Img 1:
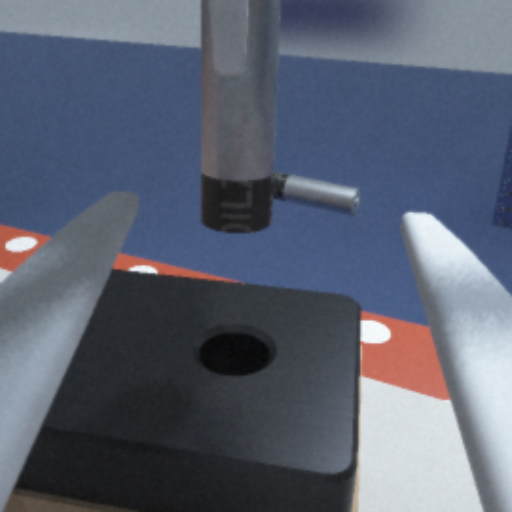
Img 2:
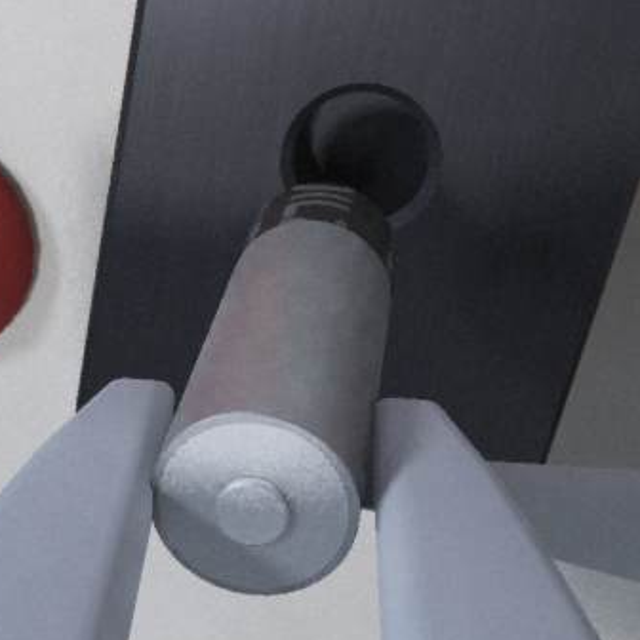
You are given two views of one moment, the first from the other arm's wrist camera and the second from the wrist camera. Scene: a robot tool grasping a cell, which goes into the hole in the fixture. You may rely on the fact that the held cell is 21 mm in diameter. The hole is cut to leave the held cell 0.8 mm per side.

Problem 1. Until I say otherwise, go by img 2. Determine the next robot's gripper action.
Swing the cell's back end 5 deg right, pivoting on its leading end. Shift the cell 6 mm right and 1 mm away from the camera. Then guide it straight in.
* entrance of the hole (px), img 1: (234, 348)
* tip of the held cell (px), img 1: (236, 221)
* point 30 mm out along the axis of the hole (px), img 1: (235, 265)
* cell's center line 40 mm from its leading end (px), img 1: (239, 85)
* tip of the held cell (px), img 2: (321, 253)
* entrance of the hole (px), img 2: (360, 162)
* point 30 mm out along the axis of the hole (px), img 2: (364, 227)
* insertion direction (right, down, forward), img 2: [0.11, -0.46, 0.88]
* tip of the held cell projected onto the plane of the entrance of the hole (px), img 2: (322, 160)
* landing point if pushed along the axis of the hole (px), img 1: (235, 336)

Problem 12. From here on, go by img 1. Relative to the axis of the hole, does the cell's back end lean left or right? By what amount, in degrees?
right, 1 deg

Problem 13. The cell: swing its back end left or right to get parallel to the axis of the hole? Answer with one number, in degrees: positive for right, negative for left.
-1
